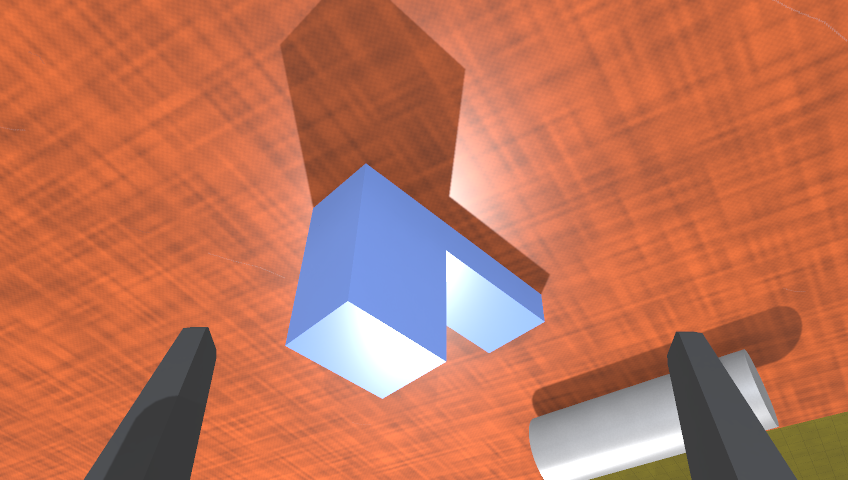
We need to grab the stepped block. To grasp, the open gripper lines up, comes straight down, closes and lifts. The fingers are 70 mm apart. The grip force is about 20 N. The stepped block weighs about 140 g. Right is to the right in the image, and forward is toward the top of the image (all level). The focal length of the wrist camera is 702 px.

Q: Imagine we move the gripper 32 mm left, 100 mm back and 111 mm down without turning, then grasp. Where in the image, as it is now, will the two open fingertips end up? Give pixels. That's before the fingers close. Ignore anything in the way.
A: [255, 266] and [446, 268]

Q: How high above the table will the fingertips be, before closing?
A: 48 mm

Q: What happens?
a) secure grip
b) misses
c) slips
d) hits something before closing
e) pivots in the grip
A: c

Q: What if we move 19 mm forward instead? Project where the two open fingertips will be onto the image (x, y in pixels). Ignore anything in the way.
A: [183, 253] and [705, 256]

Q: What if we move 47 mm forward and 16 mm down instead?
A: [163, 2] and [735, 0]

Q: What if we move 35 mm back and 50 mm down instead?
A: [292, 262] and [586, 264]

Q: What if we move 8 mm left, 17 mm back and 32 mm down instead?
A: [228, 262] and [573, 264]
